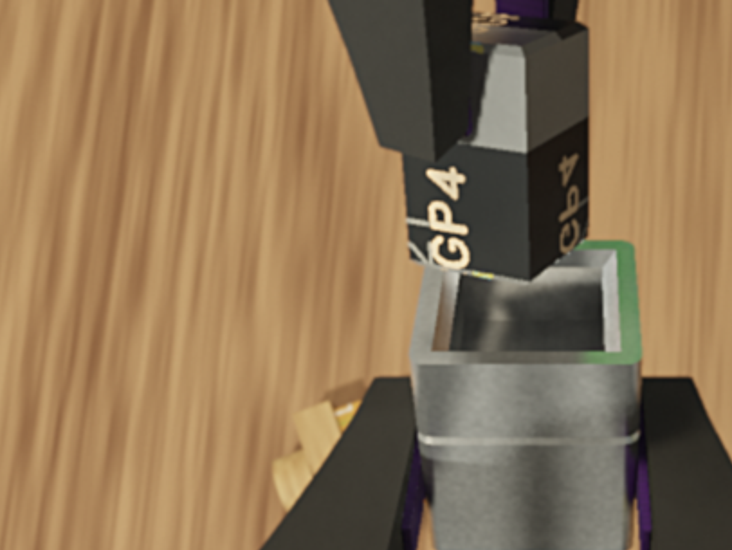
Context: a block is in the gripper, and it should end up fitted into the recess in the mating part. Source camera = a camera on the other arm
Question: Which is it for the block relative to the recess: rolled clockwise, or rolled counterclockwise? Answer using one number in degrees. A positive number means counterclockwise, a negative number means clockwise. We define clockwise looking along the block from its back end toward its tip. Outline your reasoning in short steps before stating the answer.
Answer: Across its tip, its midline runs from [450, 245] to [554, 263]
Matched to the recess, that would run from [442, 254] to [560, 254]
So it's rolled about 25° clockwise
So: -25

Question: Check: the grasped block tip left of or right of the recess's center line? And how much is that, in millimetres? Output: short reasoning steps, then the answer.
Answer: Tip at [501, 254], recess at [528, 297]
Gap along the axis ≈ 5.2 mm
Pushed straight in, it lands at [503, 290]
Its miss has a component of 25.1 px left
Scale that way ≈ 8.24 px/mm
Offset = 25.1 / 8.24 = 3.0 mm
So: 3.0 mm left

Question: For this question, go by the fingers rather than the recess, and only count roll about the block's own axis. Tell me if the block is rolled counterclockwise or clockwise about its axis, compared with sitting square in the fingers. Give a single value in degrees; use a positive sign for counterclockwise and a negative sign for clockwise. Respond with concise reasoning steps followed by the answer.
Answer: Across its tip, its midline runs from [450, 245] to [554, 263]
Square in the fingers, that would run from [451, 244] to [554, 264]
So it's rolled about 1° counterclockwise
So: 1

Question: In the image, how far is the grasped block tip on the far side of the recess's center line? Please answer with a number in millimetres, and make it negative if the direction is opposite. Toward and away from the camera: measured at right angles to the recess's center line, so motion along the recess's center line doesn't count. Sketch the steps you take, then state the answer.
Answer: Tip at [501, 254], recess at [528, 297]
Gap along the axis ≈ 5.2 mm
Pushed straight in, it lands at [503, 290]
Its miss has a component of 7.9 px farther from the camera
Scale that way ≈ 4.63 px/mm
Offset = 7.9 / 4.63 = 1.7 mm
So: 1.7

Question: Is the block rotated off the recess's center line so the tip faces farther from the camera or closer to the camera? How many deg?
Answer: 10° closer

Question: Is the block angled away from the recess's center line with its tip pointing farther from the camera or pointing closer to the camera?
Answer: closer

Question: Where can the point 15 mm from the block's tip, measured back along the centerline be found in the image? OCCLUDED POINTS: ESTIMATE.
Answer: [496, 129]

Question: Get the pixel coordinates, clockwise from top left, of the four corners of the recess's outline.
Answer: [459, 257], [603, 257], [605, 342], [446, 342]

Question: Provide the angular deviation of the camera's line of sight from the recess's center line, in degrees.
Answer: 56

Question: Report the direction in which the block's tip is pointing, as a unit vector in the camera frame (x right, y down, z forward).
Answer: [0.00, 0.86, 0.50]

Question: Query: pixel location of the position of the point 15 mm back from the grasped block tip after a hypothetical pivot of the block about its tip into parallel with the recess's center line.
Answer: [496, 138]

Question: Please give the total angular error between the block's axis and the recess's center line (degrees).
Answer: 10
